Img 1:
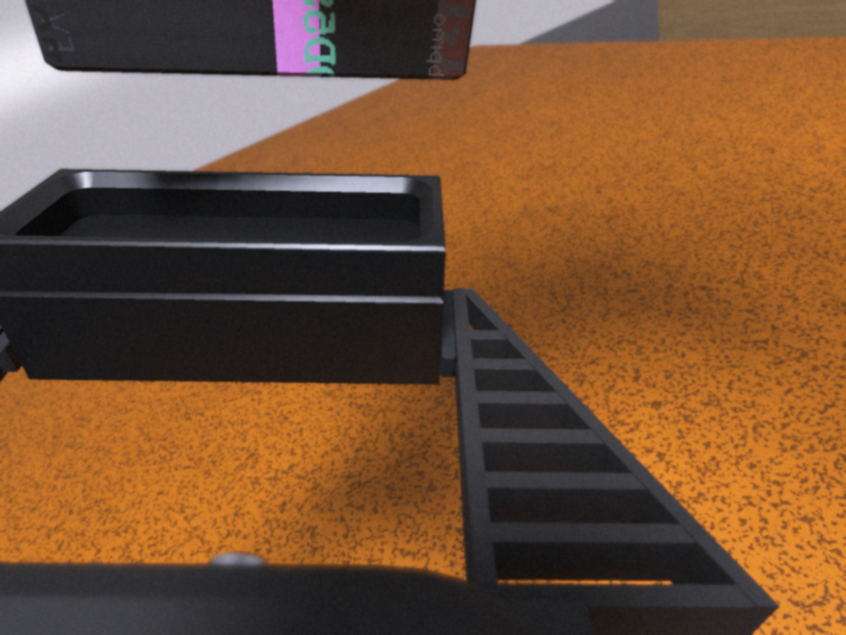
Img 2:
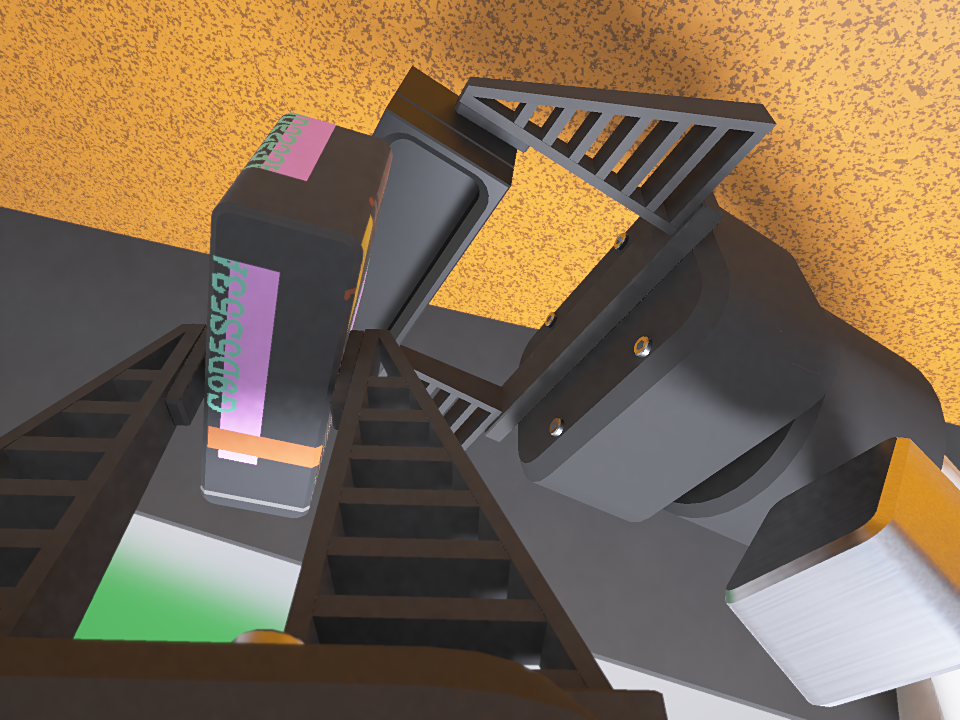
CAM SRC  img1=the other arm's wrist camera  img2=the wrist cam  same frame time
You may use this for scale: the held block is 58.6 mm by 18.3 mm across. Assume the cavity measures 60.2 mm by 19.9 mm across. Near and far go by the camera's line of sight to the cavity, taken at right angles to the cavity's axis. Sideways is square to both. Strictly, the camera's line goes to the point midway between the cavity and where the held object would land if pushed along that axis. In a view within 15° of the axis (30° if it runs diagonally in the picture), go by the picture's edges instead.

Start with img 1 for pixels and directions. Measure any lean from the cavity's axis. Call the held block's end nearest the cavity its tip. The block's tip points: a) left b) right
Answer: a
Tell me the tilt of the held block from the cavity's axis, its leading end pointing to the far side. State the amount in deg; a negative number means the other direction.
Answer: +5
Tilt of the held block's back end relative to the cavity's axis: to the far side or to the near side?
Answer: near side
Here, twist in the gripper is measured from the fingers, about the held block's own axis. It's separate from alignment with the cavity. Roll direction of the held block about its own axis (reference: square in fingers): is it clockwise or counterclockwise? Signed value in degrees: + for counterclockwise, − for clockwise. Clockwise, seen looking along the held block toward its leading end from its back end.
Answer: -15
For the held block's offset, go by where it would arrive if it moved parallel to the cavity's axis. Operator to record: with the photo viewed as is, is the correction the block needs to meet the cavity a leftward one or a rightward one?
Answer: Leftward
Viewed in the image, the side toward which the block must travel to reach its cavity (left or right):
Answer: Left
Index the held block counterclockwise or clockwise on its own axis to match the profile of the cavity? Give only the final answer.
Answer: clockwise
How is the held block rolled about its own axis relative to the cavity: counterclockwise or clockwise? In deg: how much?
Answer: 14 degrees counterclockwise
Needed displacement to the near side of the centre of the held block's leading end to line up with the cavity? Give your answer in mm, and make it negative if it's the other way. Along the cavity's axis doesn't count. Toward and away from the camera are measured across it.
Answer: +8.5
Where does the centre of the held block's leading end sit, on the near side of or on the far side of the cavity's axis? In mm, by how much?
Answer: 8.5 mm to the far side
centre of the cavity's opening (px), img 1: (229, 203)
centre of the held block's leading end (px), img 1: (272, 58)
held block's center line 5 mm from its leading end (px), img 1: (269, 23)
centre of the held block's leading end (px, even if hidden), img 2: (314, 275)
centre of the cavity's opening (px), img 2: (375, 273)
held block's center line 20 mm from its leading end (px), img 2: (288, 341)
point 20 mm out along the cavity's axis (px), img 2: (351, 329)
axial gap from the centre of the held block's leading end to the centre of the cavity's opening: 19.1 mm
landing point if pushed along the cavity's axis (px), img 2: (342, 224)
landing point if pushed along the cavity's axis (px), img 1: (287, 177)
